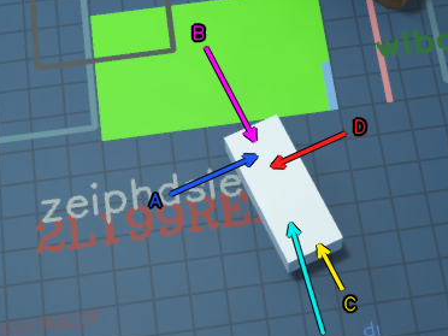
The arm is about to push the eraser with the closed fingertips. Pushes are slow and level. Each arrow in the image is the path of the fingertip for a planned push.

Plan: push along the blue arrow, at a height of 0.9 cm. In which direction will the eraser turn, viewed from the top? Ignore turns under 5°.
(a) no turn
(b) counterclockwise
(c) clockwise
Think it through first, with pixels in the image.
The push goes from [171, 193] to [255, 156].
In the image, it goes mostly right.
The center of mass is at [282, 192].
The push's line passes above the center of mass.
Pushing right, above the center of mass, turns it clockwise.
Answer: c
